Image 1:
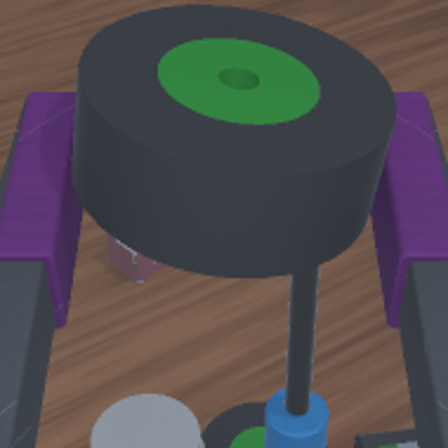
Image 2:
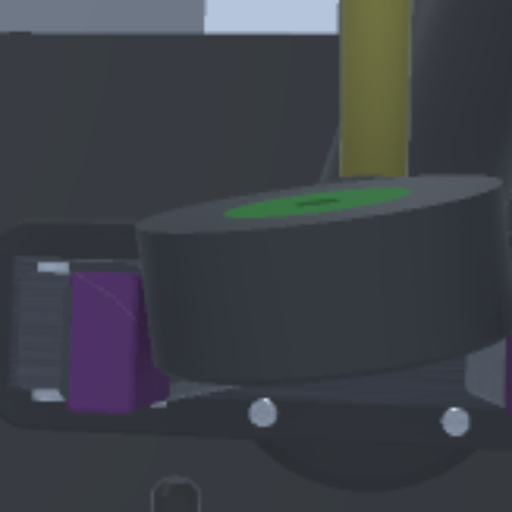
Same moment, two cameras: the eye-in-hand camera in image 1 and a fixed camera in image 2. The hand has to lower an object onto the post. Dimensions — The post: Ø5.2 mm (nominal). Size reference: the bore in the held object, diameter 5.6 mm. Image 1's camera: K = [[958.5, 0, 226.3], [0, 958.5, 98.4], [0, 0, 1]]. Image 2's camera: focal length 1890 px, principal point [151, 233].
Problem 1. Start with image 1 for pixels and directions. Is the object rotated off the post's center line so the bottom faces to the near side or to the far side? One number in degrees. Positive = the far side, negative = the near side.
-0.7

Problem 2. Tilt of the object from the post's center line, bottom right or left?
Left

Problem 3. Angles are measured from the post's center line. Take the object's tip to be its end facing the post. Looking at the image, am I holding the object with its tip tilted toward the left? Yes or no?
Yes

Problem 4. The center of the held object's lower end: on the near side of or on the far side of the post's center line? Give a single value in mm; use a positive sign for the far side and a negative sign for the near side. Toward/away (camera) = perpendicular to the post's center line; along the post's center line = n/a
-25.2

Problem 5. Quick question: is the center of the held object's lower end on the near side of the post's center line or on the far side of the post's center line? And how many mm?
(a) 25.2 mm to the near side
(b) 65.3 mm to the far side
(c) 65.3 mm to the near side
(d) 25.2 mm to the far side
a
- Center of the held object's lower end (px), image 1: [221, 179]
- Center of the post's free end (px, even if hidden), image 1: [312, 141]
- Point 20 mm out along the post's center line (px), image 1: [318, 37]
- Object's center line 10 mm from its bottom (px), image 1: [232, 120]
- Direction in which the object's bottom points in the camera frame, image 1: [-0.14, 0.84, 0.52]
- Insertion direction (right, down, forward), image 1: [0.00, 0.85, 0.53]
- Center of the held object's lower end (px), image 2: [334, 345]
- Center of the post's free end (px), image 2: [176, 479]
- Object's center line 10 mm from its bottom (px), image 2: [324, 260]
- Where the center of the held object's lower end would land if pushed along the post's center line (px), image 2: [332, 434]
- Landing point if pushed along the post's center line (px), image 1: [222, 235]

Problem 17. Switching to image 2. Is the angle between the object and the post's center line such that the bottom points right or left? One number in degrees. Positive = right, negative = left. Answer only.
+8.0

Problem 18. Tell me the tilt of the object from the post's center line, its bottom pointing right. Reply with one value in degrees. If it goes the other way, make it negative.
+8.0

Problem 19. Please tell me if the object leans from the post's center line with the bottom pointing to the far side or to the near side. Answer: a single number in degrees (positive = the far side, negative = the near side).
-0.4
